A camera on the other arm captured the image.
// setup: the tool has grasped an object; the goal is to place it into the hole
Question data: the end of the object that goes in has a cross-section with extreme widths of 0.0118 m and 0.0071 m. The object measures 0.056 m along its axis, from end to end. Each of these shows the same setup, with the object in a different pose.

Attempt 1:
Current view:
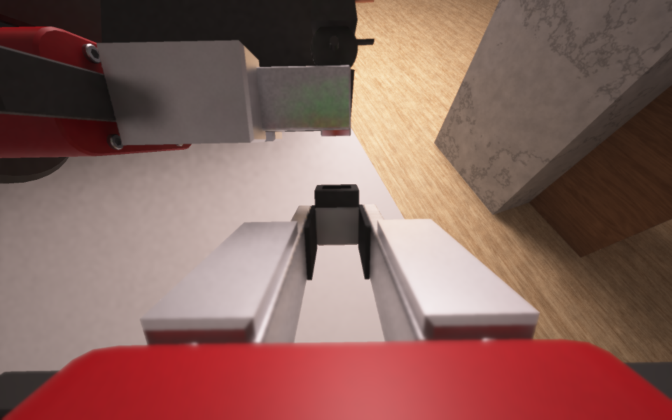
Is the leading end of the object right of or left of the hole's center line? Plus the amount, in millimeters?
0.0 mm

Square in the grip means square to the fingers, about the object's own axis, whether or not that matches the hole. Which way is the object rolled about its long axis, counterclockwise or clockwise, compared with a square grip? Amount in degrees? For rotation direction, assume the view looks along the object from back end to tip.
0.0°

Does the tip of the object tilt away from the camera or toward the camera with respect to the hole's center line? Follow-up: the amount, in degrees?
0.0°

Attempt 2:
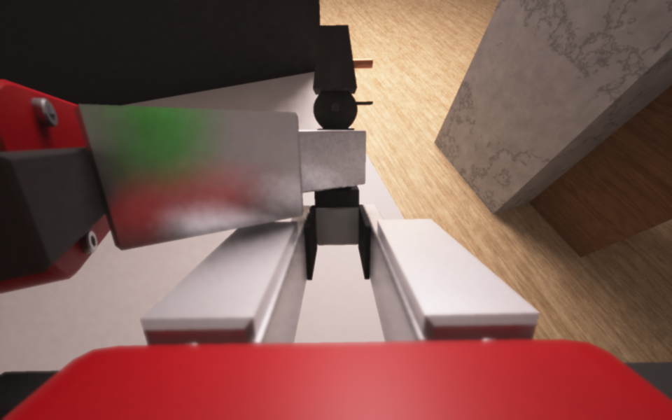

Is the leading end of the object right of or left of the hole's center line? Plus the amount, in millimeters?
0.0 mm

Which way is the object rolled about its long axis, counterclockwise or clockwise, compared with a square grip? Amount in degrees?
31.6° clockwise

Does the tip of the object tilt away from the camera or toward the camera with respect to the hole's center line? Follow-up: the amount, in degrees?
0.3° toward

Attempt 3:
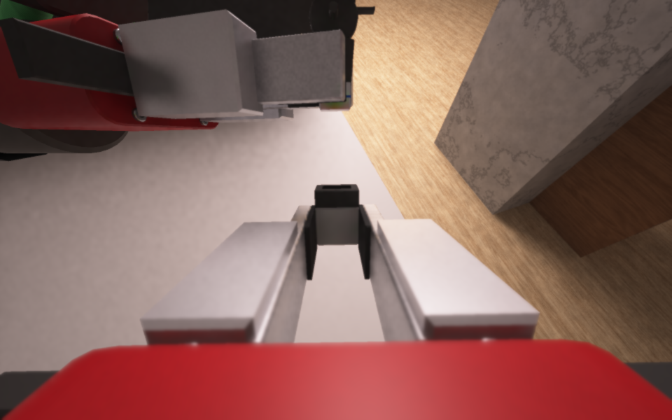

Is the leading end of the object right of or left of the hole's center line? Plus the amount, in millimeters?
0.2 mm left

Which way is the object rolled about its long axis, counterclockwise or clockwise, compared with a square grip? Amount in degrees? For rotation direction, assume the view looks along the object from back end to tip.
12.7° counterclockwise

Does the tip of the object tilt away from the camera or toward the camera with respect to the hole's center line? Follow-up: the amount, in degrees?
0.1° away

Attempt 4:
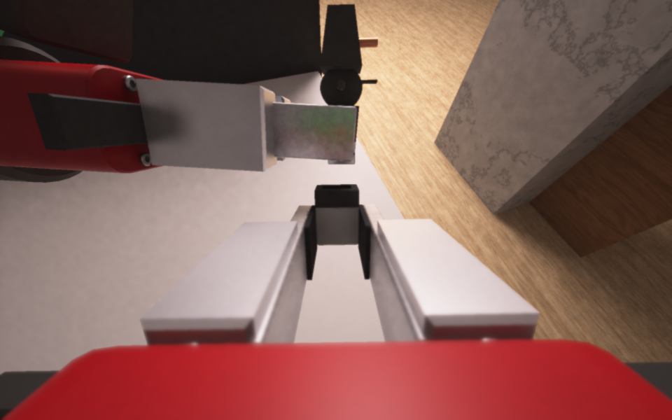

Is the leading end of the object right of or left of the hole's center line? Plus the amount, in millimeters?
2.2 mm right

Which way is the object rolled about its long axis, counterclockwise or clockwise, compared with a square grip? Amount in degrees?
0.1° counterclockwise

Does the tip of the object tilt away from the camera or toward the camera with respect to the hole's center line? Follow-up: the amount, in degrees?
0.2° away

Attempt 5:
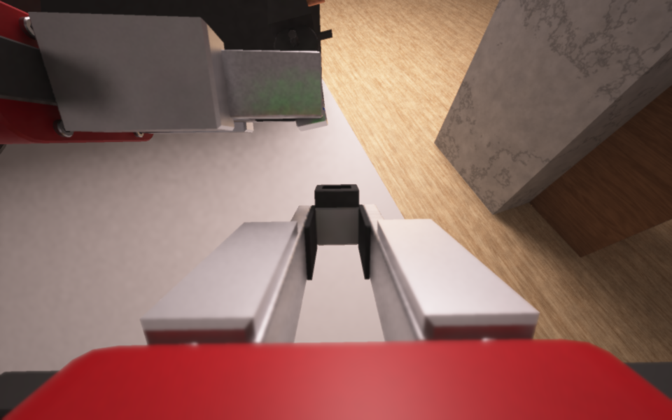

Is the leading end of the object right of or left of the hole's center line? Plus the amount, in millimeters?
8.8 mm left

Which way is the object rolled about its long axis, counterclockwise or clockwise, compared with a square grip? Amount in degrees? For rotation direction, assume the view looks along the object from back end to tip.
6.8° clockwise

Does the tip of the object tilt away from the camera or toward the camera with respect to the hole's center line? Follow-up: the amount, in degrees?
13.7° toward

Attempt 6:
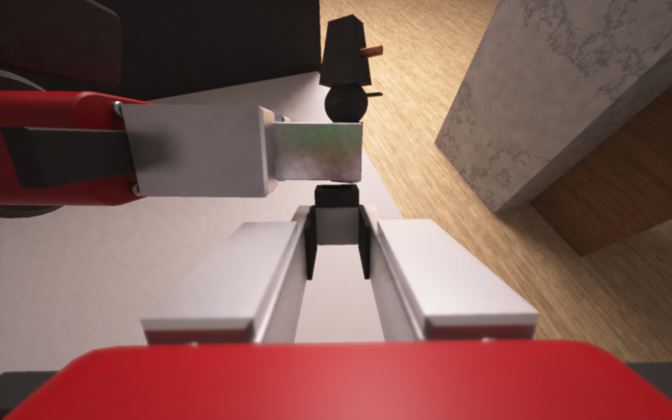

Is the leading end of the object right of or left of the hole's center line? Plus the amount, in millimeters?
3.8 mm right

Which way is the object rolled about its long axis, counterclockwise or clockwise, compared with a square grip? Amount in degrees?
31.8° clockwise

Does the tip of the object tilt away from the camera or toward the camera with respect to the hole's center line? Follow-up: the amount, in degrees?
0.3° away

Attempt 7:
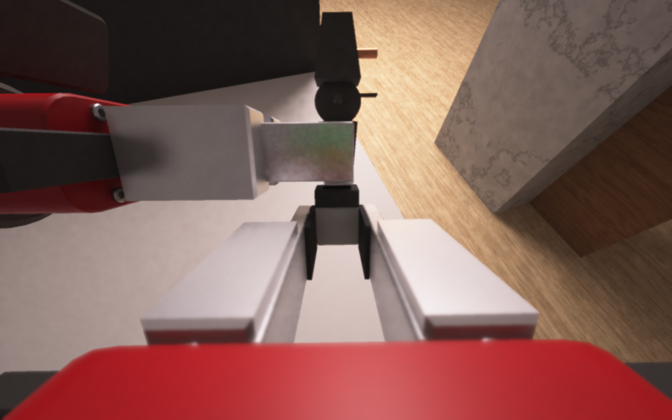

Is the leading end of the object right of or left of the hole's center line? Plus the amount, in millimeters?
0.8 mm right

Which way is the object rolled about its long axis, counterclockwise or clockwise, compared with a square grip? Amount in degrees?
0.0°

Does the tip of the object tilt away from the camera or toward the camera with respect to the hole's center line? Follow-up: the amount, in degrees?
1.8° toward
